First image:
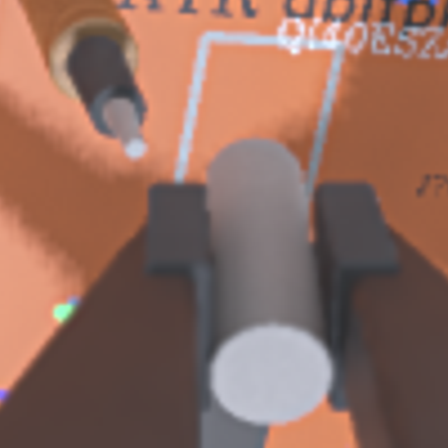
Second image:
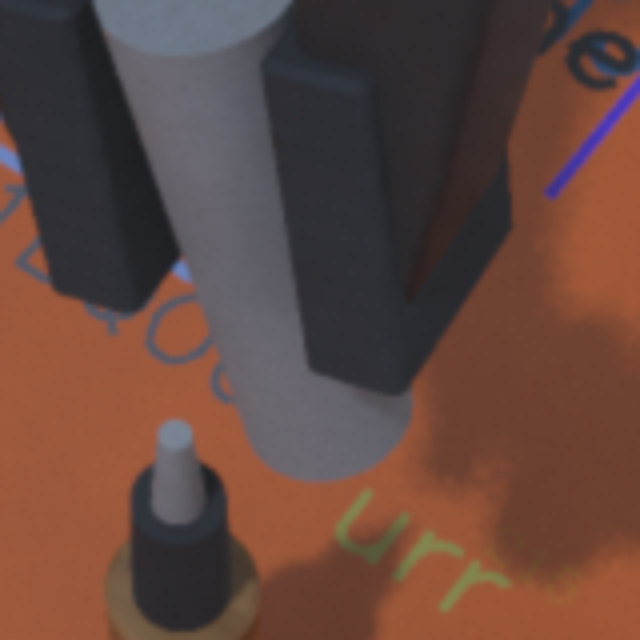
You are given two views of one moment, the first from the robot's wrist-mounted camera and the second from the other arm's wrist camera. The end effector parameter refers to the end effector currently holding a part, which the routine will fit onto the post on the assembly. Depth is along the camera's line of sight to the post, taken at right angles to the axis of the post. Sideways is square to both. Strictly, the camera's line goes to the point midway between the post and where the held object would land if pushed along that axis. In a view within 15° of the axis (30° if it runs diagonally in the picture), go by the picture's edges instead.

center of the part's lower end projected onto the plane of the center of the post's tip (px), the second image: (322, 493)
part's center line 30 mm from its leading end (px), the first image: (266, 319)
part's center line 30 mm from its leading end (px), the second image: (236, 105)
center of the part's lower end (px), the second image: (328, 412)
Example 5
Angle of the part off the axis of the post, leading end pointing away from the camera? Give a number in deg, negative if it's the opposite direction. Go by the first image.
7
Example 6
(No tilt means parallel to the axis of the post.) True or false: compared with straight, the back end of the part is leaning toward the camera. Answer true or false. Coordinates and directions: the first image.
true
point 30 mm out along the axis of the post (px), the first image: (197, 276)
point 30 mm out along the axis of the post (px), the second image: (164, 202)
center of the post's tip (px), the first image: (136, 149)
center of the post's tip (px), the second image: (175, 435)
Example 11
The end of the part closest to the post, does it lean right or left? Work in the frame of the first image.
It leans right.
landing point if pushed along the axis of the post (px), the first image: (226, 134)
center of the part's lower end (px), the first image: (253, 180)
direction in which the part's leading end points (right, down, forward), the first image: [0.00, -0.43, 0.90]
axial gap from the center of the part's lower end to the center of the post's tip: 0.0121 m
